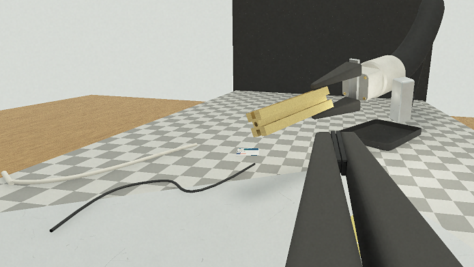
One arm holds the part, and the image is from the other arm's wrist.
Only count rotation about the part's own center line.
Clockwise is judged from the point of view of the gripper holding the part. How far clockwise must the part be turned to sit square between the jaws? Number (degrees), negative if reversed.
-23
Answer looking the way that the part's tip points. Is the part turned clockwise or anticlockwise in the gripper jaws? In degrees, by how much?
23° clockwise
